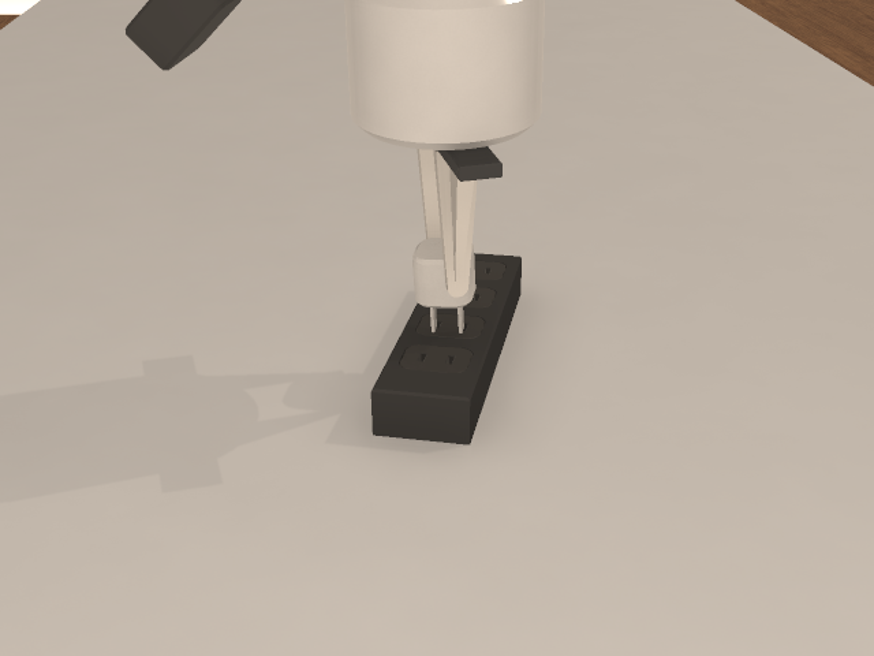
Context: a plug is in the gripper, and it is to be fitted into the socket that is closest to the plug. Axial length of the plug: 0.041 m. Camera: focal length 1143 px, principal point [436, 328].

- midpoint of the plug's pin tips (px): [447, 330]
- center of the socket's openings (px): [450, 325]
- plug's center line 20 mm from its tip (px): [445, 291]
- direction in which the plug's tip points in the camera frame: [0.06, 0.88, 0.48]
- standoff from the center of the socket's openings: 1 mm
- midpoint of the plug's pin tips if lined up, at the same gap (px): [450, 323]
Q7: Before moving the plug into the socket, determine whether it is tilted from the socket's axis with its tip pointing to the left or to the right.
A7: right
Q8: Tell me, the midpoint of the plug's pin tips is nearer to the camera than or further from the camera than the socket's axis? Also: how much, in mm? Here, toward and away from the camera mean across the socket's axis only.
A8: 7 mm nearer
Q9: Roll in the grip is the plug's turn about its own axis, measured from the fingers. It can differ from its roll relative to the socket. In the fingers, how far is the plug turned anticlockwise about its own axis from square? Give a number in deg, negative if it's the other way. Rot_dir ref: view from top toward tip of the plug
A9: -24
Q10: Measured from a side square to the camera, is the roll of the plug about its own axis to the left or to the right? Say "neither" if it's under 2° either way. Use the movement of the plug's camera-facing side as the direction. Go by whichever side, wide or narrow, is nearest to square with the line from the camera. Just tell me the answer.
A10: left
